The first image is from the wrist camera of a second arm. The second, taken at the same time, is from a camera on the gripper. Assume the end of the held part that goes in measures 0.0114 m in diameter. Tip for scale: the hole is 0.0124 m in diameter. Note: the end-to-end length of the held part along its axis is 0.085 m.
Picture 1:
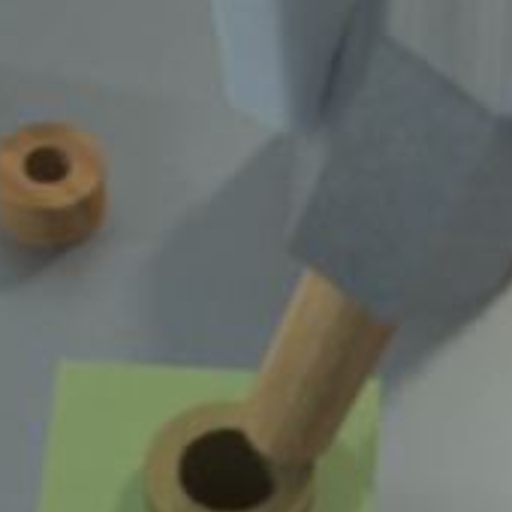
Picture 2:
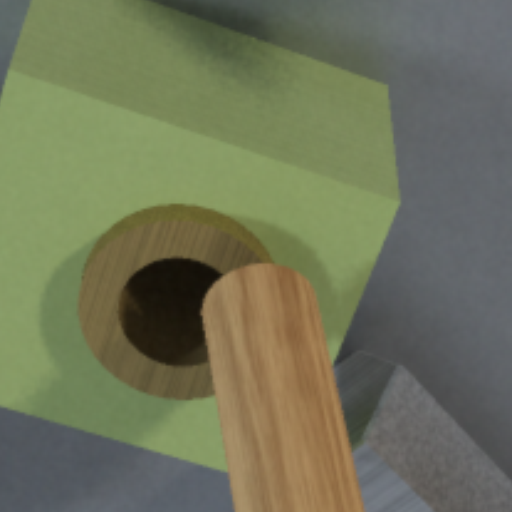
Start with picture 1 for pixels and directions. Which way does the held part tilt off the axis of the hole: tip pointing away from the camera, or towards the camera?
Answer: away
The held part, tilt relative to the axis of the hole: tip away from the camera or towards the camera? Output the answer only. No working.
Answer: away
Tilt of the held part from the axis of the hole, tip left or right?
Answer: left
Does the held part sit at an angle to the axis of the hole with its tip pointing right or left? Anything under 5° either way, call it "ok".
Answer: left
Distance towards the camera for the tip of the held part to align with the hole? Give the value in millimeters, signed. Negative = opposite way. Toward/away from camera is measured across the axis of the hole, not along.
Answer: 4.8
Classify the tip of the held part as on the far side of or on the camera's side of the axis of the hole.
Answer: far side
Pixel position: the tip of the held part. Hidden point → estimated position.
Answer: (289, 419)
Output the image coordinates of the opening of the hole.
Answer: (229, 470)
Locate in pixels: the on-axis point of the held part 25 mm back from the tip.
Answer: (340, 322)
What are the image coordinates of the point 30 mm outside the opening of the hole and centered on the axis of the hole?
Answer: (229, 311)
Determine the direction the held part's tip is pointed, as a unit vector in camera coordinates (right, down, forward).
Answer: [-0.19, 0.32, 0.93]
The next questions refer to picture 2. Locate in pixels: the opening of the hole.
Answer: (180, 313)
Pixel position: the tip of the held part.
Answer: (259, 308)
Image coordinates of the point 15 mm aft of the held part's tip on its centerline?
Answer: (280, 415)
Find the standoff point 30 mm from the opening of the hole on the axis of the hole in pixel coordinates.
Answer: (163, 478)
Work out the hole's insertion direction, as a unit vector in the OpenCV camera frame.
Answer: [-0.06, -0.58, 0.81]
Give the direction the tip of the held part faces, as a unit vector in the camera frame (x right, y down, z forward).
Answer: [-0.19, -0.74, 0.64]
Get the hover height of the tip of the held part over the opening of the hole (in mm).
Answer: 3.8
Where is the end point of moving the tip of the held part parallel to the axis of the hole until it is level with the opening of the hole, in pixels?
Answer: (260, 290)
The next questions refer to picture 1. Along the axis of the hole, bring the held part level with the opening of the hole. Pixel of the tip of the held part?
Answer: (289, 438)
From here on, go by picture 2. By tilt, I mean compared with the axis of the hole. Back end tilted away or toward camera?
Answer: away
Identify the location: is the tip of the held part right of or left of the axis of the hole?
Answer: right
